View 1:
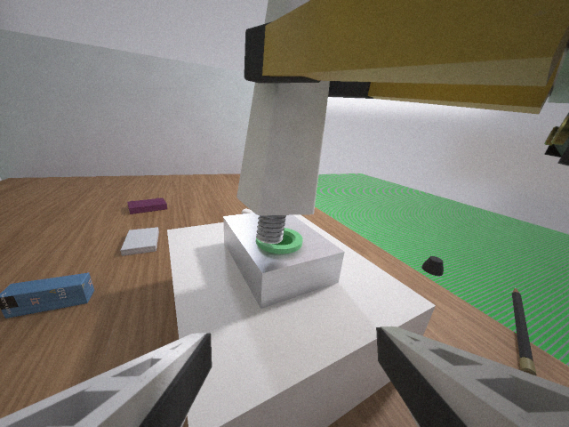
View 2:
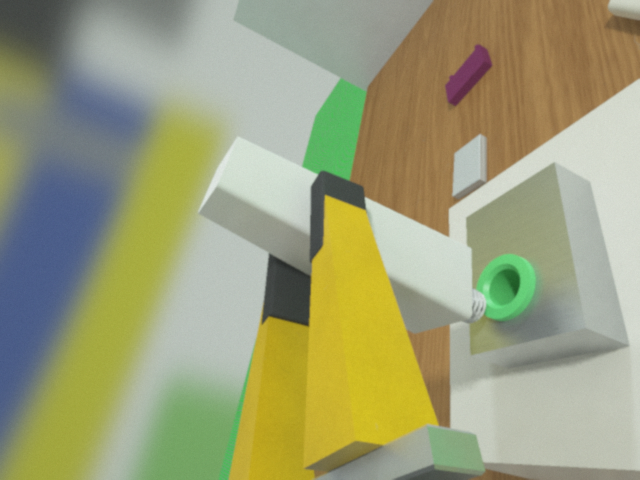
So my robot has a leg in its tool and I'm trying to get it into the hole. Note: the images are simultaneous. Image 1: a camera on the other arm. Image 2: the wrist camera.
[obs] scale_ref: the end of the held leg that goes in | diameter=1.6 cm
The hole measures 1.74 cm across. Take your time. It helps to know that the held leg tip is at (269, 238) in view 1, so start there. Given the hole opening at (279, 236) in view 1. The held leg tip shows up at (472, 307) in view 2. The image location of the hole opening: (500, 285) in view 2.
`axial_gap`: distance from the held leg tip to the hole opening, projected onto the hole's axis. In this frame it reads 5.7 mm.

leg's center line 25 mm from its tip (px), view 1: (275, 196)
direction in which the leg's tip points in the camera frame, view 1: [-0.15, 0.95, 0.28]
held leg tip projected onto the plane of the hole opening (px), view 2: (482, 311)
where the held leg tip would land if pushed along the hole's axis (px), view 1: (268, 246)
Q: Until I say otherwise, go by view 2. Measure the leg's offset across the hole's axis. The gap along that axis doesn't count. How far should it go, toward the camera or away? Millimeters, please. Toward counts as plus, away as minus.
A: +4.7 mm
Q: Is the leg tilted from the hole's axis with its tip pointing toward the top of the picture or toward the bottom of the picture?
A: down
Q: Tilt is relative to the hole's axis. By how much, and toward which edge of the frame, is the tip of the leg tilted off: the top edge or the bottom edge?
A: 5° toward the bottom edge
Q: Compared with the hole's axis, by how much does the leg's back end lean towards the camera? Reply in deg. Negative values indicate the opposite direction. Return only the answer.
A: 4
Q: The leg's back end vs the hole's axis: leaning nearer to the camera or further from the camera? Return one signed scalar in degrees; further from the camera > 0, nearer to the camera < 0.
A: -4
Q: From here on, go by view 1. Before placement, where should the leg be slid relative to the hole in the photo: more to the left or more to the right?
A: It should be slid more to the right.
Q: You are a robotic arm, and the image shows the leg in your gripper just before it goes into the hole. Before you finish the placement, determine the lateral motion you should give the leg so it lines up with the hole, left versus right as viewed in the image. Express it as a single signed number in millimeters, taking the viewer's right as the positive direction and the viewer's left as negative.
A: +6.2 mm
